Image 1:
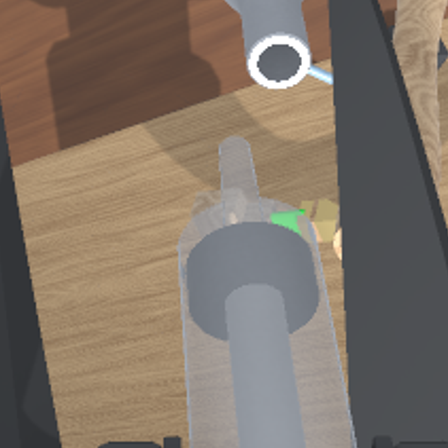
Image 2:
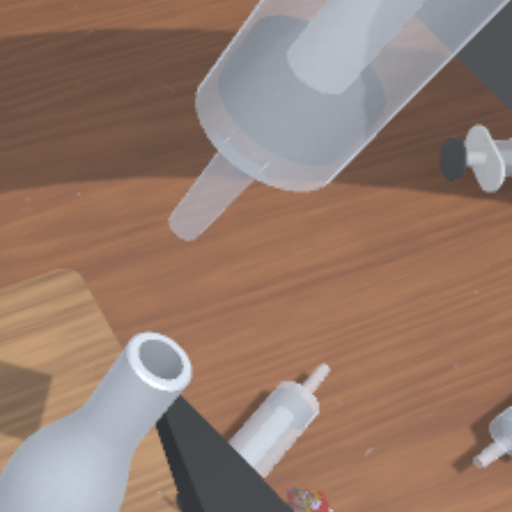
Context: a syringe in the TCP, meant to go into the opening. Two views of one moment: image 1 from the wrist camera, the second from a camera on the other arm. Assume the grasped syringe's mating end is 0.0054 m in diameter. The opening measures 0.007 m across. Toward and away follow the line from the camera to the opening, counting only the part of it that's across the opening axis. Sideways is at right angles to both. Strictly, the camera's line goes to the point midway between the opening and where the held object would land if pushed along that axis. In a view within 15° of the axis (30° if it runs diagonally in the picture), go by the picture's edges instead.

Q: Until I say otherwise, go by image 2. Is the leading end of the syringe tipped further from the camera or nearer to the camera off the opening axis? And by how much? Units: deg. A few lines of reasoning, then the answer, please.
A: Leading end at (183, 226)
30 mm back along its center line: (328, 56)
If it were straight, that would be at (315, 32)
The difference has a component of 11.7 px nearer to the camera
At about 4.18 px/mm, that's 11.7 / 4.18 = 2.8 mm
Its rear end leans asin(2.8 / 30) = 5° that way, so its leading end points further from the camera
Answer: Further, 5°
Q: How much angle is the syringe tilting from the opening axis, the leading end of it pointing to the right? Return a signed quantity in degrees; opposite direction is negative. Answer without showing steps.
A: -5
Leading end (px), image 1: (234, 147)
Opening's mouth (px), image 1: (279, 62)
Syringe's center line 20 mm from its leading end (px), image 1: (247, 253)
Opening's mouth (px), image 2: (160, 359)
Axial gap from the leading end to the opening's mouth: 24.0 mm
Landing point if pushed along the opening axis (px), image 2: (108, 337)
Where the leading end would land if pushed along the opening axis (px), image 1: (227, 61)
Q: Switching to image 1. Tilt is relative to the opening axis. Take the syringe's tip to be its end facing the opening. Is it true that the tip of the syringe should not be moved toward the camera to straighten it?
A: Yes
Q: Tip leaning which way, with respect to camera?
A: Toward the camera.
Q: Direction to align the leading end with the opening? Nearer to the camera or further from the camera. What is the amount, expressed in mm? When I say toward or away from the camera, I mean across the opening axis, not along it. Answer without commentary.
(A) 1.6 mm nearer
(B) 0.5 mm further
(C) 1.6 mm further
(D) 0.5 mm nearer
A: C
